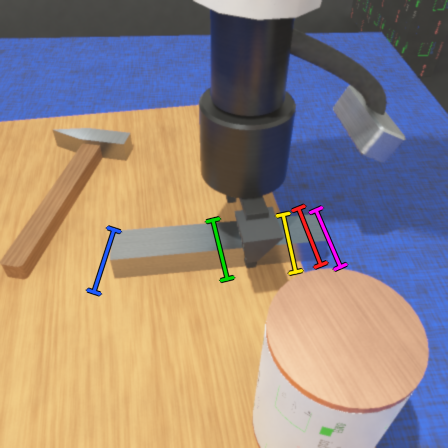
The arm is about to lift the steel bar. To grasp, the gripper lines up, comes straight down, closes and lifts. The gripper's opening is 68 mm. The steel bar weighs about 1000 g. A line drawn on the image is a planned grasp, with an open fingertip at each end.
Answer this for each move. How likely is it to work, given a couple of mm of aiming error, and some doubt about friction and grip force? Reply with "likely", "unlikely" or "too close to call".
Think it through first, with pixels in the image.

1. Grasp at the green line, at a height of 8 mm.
Open fingertips: [212, 220] and [227, 278]
Way in: clear.
The fingers overlap it by 15 mm from their tips.
Width at the pads: 31 mm
Once gripped, the pads press on it head-on.
Weight: about 1000 g
Center of mass: [219, 245], 0 mm horizontally from the middle of where it's gripped
The pads can hold that.
Answer: likely
